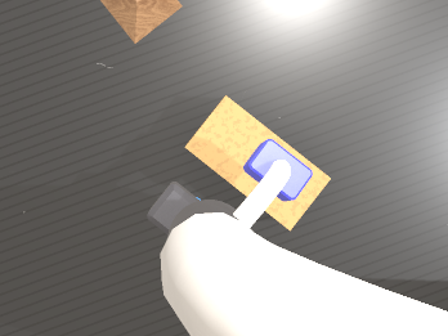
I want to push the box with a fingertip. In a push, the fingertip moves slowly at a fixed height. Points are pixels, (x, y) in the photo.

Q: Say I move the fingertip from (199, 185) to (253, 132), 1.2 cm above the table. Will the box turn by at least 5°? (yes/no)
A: yes
